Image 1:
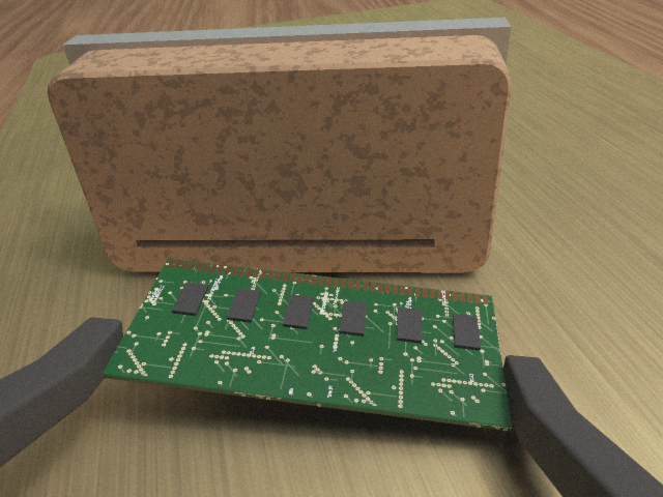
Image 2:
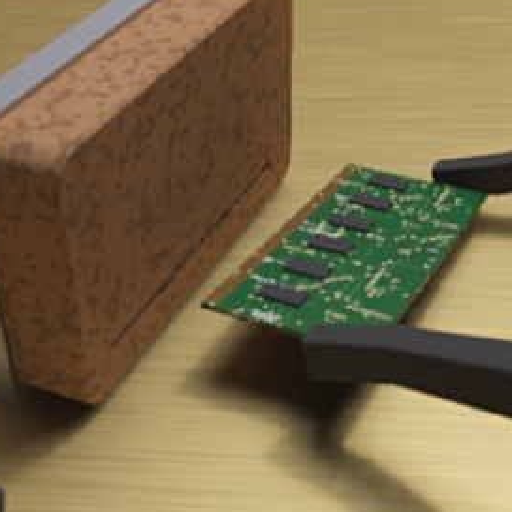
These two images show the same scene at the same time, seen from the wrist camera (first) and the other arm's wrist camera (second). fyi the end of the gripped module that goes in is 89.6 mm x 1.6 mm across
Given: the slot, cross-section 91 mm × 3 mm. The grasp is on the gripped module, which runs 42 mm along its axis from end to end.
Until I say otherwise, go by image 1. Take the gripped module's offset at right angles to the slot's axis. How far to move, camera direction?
4 mm away from the camera.
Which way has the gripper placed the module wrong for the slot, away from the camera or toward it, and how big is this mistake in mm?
Toward the camera, 4 mm.
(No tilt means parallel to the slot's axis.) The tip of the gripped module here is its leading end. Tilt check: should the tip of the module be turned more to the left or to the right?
left
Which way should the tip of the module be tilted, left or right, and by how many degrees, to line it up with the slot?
Left, 2 degrees
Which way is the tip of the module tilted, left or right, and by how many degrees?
Right, 2 degrees
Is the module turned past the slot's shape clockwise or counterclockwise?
clockwise
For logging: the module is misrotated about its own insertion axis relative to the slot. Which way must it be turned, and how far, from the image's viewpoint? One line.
counterclockwise 6 degrees
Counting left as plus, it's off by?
-15 mm
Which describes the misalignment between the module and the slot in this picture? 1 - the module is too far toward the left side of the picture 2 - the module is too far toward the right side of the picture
2
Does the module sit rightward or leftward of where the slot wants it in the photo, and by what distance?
Rightward, 15 mm
